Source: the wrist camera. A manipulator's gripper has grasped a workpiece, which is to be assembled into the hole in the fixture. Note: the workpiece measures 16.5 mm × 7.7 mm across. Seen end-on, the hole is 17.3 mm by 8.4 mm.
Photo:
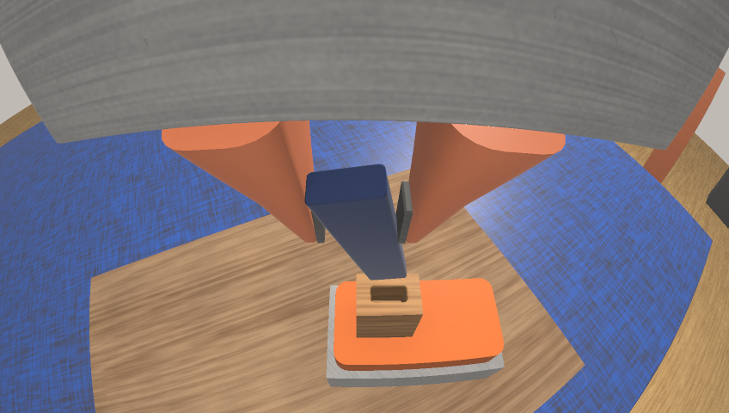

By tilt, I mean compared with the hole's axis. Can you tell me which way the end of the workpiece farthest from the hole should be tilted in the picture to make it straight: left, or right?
Right

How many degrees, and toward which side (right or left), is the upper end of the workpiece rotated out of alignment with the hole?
7° to the left

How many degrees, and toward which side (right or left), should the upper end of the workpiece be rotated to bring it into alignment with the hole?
7° to the right

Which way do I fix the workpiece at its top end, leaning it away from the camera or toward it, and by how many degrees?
Away from the camera, 20°

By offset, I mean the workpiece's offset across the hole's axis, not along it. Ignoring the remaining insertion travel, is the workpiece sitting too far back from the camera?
Yes.

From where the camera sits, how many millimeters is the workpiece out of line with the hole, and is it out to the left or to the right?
3 mm, to the left
